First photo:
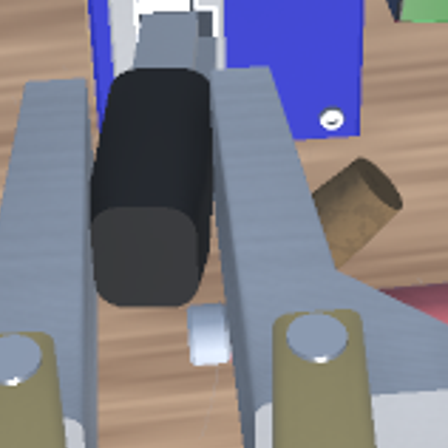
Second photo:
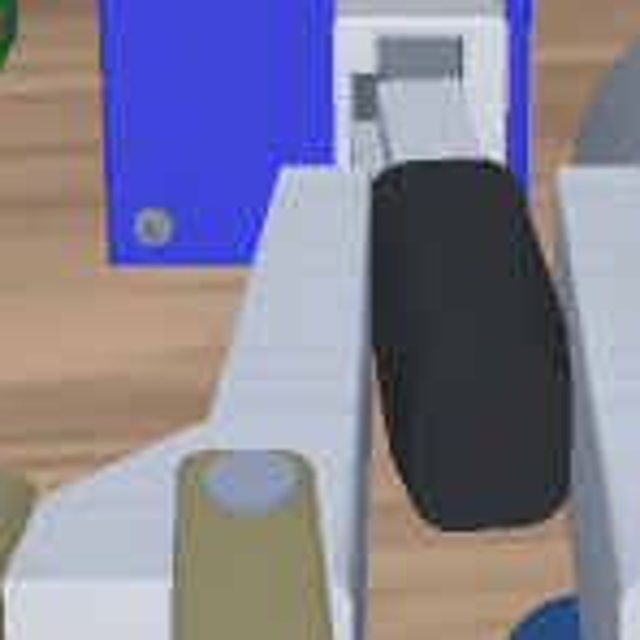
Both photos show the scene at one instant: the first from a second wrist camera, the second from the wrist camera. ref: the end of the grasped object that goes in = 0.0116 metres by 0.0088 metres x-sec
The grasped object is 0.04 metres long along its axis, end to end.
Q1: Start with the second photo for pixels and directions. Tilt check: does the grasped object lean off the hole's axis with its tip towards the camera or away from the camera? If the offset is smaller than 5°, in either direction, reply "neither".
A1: neither

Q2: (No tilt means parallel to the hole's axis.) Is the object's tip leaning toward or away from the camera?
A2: It's leaning toward the camera.

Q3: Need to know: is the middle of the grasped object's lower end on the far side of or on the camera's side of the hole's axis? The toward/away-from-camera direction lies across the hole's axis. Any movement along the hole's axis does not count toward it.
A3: Far side

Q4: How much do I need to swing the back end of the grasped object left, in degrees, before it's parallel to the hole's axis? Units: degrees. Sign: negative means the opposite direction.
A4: 6

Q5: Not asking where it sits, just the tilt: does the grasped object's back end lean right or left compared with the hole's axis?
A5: Right
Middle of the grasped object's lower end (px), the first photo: (172, 53)
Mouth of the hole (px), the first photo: (167, 30)
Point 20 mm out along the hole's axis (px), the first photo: (175, 121)
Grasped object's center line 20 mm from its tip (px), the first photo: (160, 144)
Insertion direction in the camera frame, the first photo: [-0.07, -0.49, 0.87]
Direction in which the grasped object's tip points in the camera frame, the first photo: [0.05, -0.45, 0.89]
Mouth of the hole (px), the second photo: (420, 103)
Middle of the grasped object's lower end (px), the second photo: (417, 144)
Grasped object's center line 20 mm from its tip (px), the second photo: (450, 277)
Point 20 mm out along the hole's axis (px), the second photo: (421, 212)
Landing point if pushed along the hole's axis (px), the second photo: (417, 111)
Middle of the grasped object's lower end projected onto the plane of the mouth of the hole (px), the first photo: (169, 25)
